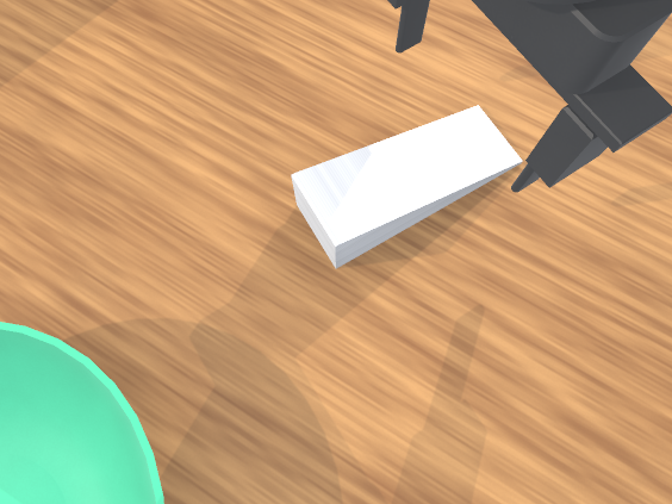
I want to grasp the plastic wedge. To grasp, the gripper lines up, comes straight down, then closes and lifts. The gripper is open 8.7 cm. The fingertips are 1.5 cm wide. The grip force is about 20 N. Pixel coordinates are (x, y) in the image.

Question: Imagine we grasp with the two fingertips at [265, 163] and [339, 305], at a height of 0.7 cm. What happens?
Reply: It's held firmly, and lifts cleanly.
